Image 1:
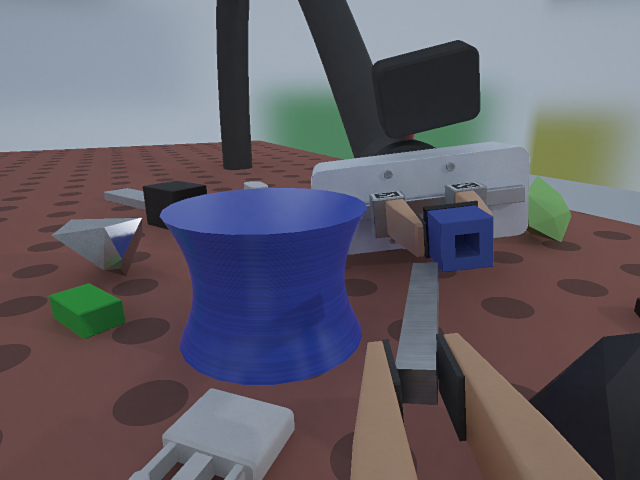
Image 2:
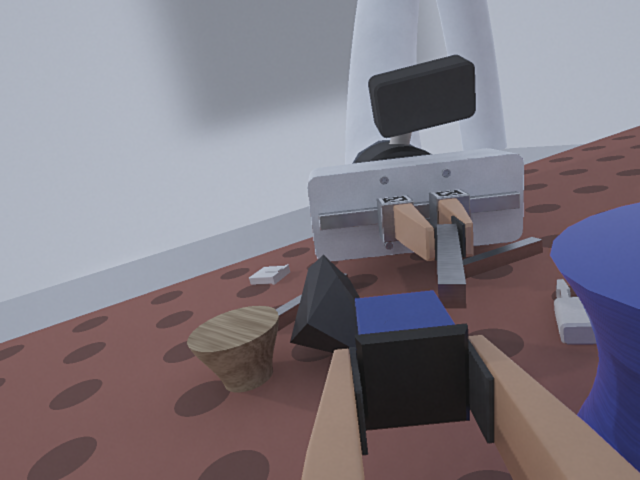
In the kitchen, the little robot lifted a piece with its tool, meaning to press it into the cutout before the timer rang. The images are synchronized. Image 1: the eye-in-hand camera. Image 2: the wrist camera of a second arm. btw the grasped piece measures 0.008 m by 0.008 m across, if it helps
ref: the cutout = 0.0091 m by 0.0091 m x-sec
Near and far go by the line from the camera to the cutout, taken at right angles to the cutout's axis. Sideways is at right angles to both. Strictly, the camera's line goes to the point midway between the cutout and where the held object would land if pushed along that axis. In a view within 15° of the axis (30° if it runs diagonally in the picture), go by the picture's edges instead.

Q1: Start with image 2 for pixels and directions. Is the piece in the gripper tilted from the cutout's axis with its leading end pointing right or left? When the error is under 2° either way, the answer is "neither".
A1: Left
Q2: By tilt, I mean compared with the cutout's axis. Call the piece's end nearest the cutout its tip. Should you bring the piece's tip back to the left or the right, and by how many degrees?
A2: The right, 13°
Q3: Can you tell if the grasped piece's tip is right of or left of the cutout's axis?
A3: Right
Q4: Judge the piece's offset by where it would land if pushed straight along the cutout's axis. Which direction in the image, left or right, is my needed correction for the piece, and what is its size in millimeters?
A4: Left, 18 mm
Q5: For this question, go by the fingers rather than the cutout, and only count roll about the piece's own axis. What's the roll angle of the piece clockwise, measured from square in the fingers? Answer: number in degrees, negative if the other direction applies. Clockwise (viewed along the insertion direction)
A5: 0
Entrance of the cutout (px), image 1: (467, 245)
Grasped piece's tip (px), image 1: (425, 274)
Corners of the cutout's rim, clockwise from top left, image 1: (454, 235), (479, 232), (479, 255), (455, 258)
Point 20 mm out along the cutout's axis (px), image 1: (486, 263)
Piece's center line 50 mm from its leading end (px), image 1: (419, 350)
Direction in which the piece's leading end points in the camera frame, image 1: [0.25, -0.30, 0.92]
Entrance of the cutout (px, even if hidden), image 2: (396, 329)
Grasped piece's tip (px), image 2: (452, 296)
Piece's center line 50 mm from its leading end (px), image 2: (447, 243)
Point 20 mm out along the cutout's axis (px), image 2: (385, 298)
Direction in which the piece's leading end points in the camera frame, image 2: [-0.24, 0.33, -0.91]
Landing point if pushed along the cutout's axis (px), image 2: (474, 326)
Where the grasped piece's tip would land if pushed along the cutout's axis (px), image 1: (414, 255)
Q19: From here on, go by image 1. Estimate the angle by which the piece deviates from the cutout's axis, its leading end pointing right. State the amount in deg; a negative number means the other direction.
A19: 14
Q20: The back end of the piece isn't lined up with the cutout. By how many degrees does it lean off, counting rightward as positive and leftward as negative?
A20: -14°
